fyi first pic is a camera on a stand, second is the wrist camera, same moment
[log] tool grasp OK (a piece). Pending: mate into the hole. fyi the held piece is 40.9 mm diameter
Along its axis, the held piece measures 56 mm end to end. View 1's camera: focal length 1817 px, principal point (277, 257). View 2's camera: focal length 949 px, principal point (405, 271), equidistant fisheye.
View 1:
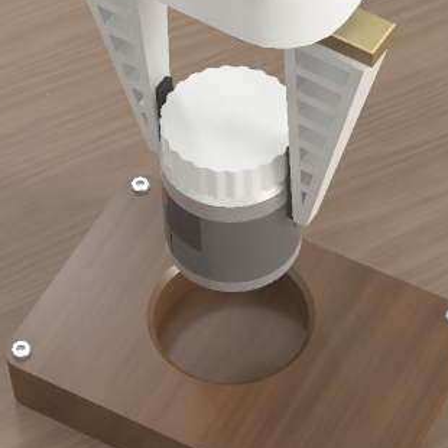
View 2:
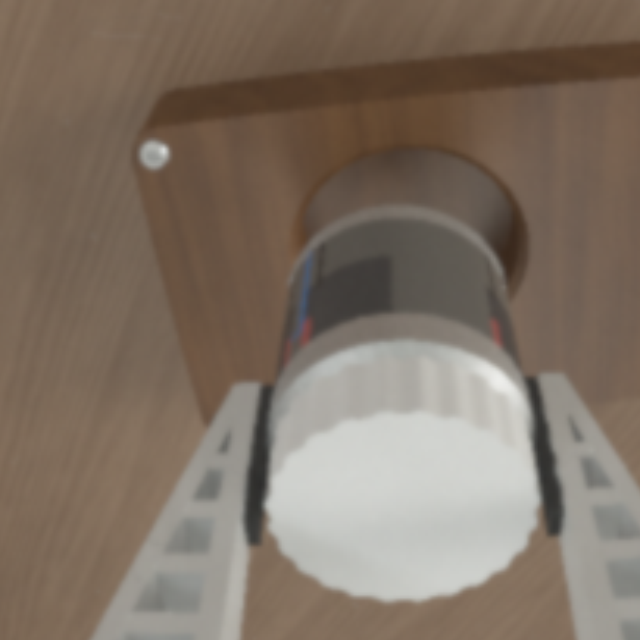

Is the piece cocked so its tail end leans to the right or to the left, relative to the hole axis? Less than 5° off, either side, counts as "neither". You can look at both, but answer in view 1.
neither
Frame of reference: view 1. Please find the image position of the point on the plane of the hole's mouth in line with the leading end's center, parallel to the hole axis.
(235, 293)
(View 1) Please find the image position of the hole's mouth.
(231, 313)
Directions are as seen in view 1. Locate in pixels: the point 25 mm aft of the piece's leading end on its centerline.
(232, 188)
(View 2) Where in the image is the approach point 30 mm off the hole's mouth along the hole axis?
(414, 335)
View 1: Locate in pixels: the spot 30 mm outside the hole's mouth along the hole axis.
(229, 256)
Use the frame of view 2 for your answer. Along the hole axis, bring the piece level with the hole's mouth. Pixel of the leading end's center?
(394, 225)
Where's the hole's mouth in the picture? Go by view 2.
(409, 254)
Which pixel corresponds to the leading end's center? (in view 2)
(396, 296)
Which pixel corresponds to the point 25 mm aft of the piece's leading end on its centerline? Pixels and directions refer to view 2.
(399, 378)
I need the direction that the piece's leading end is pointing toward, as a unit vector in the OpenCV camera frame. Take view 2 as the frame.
[-0.03, -0.53, 0.85]
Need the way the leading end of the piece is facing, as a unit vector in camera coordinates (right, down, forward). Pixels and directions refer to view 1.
[0.00, 0.59, 0.81]
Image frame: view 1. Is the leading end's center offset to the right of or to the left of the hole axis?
Right
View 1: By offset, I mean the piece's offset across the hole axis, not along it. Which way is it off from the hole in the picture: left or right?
Right
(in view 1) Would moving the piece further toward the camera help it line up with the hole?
Yes
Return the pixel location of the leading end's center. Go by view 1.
(233, 240)
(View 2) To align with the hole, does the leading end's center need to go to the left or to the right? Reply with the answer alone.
Right
